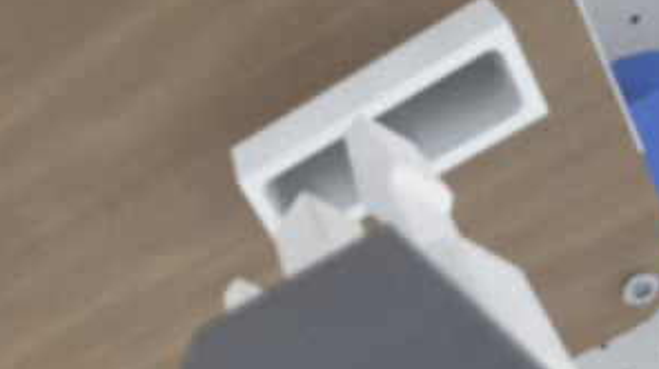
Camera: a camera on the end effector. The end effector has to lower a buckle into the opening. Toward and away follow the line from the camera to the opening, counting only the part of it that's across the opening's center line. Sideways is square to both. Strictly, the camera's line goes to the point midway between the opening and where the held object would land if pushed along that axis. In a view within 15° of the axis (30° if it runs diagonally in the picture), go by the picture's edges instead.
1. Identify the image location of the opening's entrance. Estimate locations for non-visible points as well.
(390, 147)
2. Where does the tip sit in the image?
(315, 224)
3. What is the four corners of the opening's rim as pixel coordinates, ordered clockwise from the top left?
(257, 185), (498, 43), (528, 108), (292, 241)
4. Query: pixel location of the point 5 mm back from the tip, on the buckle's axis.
(323, 248)
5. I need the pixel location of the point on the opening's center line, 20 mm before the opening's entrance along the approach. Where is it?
(430, 234)
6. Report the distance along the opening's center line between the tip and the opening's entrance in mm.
6 mm
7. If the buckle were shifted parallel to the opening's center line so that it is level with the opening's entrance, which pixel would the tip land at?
(307, 199)
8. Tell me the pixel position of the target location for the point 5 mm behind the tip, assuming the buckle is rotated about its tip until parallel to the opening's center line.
(322, 246)
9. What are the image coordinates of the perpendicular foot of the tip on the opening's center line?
(401, 171)
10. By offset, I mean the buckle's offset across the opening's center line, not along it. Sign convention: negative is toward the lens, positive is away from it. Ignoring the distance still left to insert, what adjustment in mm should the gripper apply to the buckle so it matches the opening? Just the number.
-2
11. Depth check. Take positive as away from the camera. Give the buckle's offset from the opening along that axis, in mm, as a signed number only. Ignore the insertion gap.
+2
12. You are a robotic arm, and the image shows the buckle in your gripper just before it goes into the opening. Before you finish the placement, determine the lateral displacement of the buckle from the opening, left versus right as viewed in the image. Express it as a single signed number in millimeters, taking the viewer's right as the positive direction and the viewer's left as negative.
-9 mm
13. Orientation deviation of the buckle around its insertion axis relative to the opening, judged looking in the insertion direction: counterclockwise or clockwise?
counterclockwise
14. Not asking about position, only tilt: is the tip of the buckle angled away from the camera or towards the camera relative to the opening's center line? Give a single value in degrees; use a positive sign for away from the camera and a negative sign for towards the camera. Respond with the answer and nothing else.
-3
